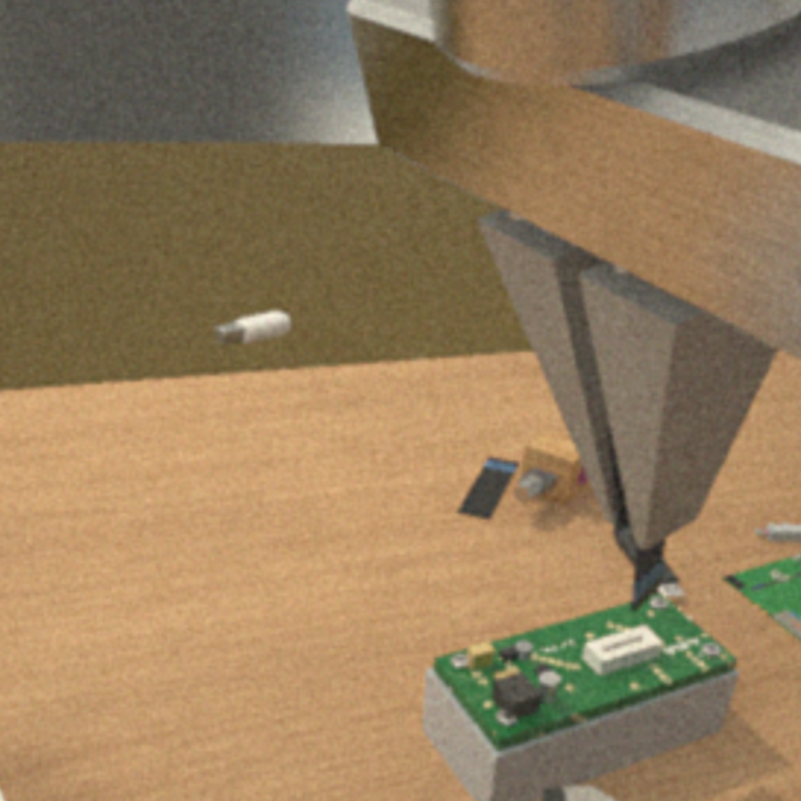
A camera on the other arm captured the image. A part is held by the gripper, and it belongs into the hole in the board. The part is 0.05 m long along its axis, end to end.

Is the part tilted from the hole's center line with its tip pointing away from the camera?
Yes
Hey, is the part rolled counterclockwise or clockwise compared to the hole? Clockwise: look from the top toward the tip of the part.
Counterclockwise
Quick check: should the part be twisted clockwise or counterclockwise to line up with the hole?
clockwise
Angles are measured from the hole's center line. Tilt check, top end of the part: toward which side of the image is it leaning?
Left
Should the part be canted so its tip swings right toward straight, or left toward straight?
Left
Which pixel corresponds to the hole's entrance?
x=624, y=642
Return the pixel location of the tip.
x=646, y=598
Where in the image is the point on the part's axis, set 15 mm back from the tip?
x=650, y=555
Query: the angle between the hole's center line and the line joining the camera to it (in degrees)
53°
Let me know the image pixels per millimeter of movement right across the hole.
3.6
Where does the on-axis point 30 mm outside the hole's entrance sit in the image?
x=644, y=553
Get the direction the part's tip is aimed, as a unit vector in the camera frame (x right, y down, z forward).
[0.06, 0.71, 0.70]
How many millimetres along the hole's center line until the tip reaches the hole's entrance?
15.6 mm
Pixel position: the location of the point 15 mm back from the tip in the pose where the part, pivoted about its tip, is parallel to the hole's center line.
x=657, y=551
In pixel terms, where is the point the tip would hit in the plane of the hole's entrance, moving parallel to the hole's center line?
x=635, y=643
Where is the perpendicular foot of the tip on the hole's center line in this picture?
x=634, y=597
